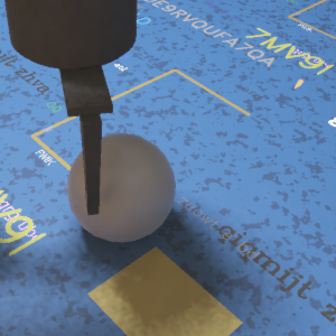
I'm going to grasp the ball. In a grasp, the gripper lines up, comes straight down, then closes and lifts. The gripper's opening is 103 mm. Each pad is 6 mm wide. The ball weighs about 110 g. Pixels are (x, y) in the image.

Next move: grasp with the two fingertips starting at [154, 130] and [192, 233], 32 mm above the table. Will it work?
No.
